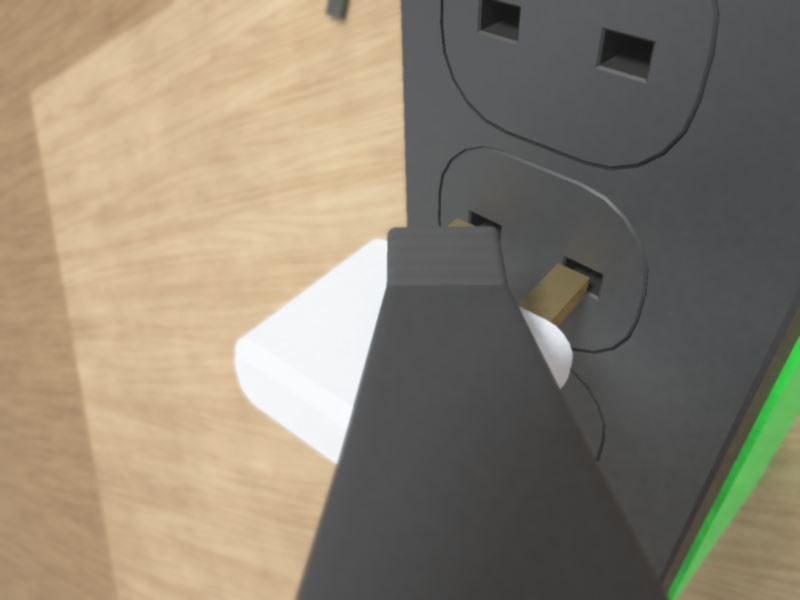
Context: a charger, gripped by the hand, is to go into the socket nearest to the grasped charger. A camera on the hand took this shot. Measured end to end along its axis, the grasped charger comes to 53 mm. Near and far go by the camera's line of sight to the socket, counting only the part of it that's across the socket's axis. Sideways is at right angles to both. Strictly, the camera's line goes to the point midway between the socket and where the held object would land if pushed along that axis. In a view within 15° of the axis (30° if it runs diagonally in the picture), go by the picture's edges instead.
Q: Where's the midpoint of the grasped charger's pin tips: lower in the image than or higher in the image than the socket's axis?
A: Higher
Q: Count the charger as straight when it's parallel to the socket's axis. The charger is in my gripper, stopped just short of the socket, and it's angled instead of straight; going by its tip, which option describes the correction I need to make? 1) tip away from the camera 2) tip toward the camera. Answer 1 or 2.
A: 2
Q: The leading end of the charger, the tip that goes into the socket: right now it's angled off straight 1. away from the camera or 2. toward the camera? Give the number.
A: 1
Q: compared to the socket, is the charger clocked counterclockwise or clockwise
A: clockwise
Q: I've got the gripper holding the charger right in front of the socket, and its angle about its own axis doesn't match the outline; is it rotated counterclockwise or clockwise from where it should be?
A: It's rotated 2.2° clockwise from where it should be.
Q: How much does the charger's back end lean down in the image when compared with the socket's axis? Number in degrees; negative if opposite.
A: 4.5
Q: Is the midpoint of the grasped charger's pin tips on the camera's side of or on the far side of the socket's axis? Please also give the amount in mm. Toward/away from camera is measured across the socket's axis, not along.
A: Far side, 0.7 mm
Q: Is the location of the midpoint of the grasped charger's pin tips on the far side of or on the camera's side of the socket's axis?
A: Far side
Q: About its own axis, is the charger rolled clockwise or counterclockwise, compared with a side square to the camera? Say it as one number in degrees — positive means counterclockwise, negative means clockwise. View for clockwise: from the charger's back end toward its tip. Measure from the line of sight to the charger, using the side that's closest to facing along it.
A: 28.5
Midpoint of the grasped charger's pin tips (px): (520,253)
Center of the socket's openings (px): (530,252)
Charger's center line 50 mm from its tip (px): (341,424)
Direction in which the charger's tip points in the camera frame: [0.62, -0.53, 0.57]
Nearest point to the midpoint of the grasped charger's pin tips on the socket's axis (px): (525,256)
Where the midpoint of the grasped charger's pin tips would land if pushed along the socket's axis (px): (524,249)
